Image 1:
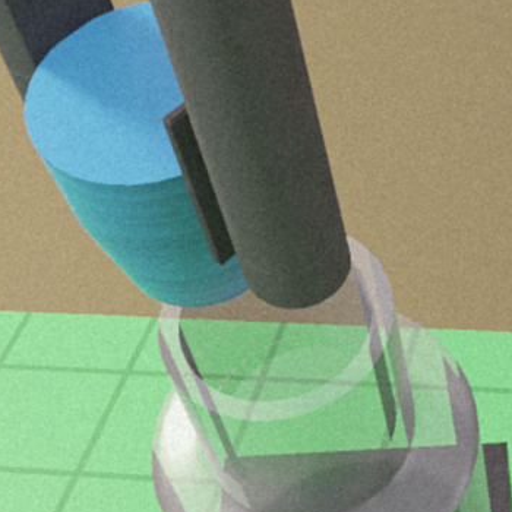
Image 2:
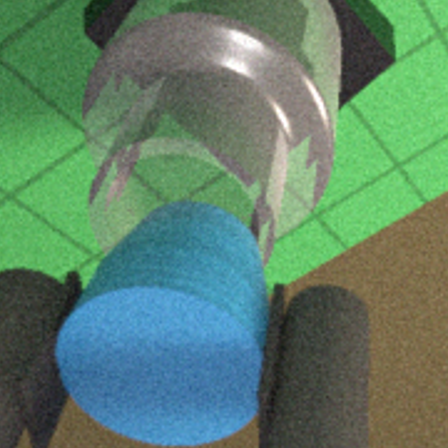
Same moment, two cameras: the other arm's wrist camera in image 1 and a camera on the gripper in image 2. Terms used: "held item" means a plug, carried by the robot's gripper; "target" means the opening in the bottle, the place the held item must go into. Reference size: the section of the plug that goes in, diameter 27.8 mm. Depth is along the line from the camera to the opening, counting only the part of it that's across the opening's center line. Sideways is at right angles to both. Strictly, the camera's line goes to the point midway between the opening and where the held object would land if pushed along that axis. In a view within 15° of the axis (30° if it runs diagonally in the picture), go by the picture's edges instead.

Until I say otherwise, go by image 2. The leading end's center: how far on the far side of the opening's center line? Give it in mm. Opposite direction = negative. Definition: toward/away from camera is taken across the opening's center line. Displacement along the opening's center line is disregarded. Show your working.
Image 2: leading end at [197, 257], opening at [183, 224]
Image 1: leading end at [204, 241], opening at [275, 316]
Let g be the gap along the axis, d the offset away from image 2's camera, and s the offset to the right in image 2
s ≈ 4.0 mm
In image 2 it looks 4.4 mm out along the axis: 0.53 g + 0.85 d - 0.02 s = 4.4
In image 1 it looks -6.1 mm across the axis (right is positive): 0.99 d - 0.14 s = -6.1
Solving: g = 17.4 mm, d = -5.6 mm
=> -5.6
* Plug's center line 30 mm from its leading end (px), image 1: [149, 93]
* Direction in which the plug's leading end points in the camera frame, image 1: [0.08, 0.59, 0.81]
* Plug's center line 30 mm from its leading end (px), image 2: [165, 368]
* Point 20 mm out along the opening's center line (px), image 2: [163, 283]
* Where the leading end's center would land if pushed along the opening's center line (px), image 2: [212, 208]
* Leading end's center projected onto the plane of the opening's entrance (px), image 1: [230, 312]
